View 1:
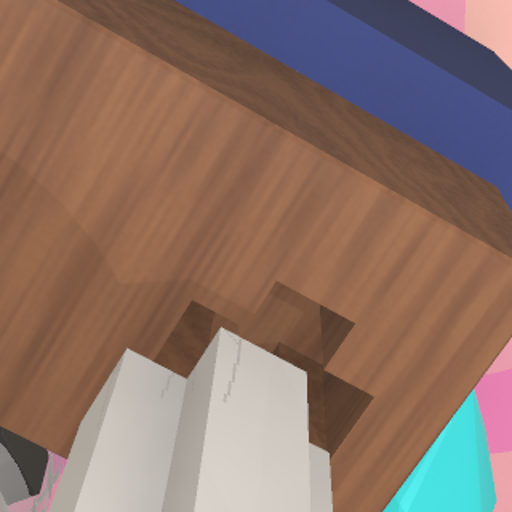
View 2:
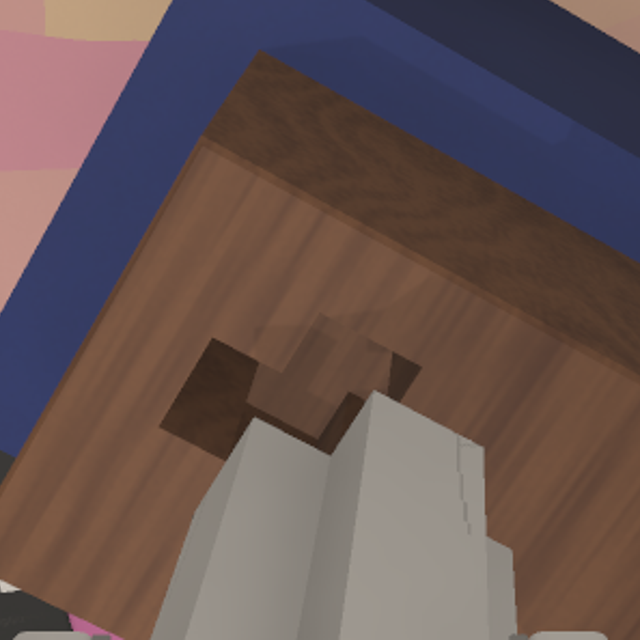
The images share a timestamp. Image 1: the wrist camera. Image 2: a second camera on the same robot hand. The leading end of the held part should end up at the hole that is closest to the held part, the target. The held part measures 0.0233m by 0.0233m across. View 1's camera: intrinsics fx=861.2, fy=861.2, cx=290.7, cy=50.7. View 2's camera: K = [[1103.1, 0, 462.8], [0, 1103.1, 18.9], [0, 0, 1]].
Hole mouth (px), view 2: x=304, y=444
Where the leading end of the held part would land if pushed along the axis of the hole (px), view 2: x=365, y=452
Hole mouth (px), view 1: x=261, y=383
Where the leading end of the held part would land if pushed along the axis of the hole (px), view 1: x=214, y=377
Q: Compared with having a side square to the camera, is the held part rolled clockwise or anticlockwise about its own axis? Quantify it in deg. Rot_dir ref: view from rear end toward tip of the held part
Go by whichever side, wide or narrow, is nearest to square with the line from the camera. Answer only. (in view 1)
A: Clockwise, 22.5°
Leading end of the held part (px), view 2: x=354, y=530
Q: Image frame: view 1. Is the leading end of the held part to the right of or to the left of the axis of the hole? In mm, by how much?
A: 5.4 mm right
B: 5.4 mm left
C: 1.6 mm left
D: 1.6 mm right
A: B
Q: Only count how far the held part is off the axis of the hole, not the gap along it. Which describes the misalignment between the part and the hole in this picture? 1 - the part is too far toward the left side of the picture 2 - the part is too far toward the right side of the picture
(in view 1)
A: 1
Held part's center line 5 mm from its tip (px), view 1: x=200, y=473
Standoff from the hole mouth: 10.0 mm
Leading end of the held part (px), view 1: x=205, y=437
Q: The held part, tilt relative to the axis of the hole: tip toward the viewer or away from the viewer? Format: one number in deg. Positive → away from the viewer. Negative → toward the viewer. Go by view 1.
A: 0.0
